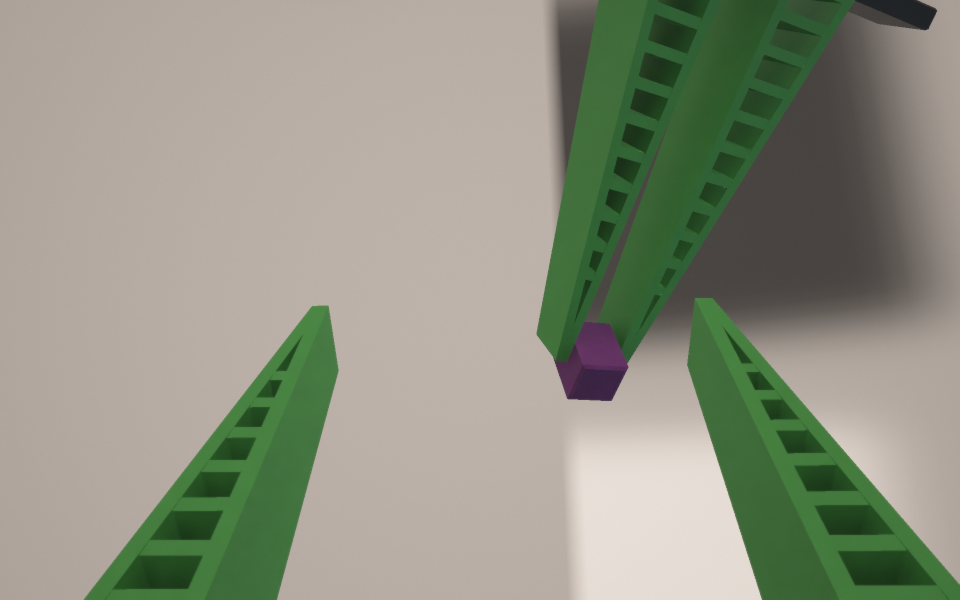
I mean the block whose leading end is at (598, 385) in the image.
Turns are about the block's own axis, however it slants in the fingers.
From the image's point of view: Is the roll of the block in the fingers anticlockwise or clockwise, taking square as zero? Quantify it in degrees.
anticlockwise, 8 degrees
